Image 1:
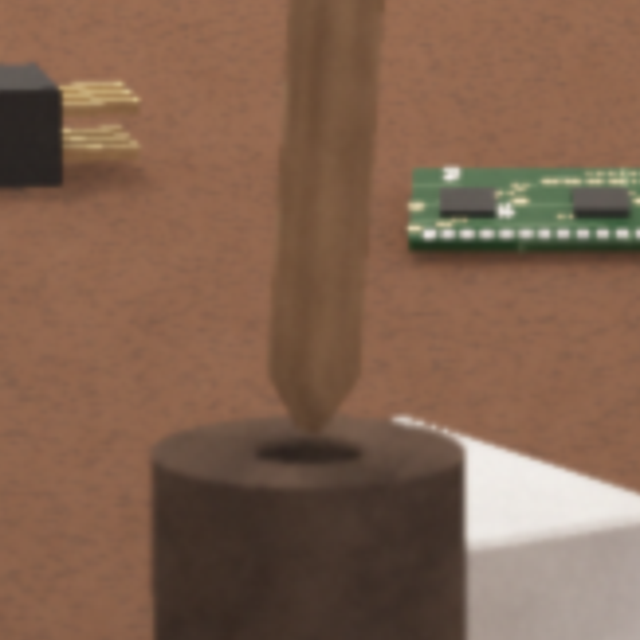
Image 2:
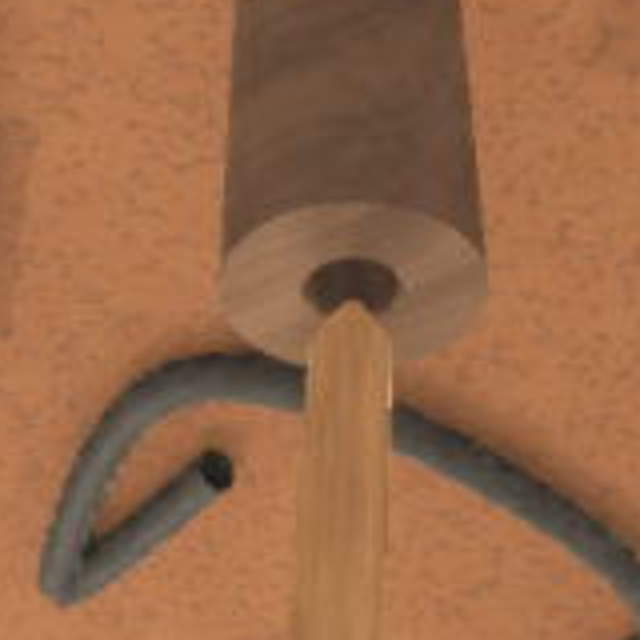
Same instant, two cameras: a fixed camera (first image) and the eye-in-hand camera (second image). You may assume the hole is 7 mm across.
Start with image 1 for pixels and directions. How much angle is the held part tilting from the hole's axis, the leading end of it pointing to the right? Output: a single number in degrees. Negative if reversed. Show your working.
Leading end at (309, 429)
20 mm back along its center line: (328, 125)
If it were straight, that would be at (308, 126)
The difference has a component of 20.5 px to the right
At about 15.72 px/mm, that's 20.5 / 15.72 = 1.3 mm
Its rear end leans asin(1.3 / 20) = 4° that way, so its leading end points to the left
=> -4
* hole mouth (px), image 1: (308, 450)
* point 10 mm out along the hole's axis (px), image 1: (307, 300)
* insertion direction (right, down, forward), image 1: [0.02, 0.97, 0.23]
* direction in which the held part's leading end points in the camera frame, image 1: [-0.04, 0.98, 0.22]
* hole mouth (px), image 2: (353, 290)
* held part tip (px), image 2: (353, 306)
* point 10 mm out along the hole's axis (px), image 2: (355, 412)
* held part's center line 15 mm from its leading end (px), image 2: (343, 494)
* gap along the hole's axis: 1.4 mm
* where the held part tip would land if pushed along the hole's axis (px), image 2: (352, 290)
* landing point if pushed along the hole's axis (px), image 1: (309, 450)
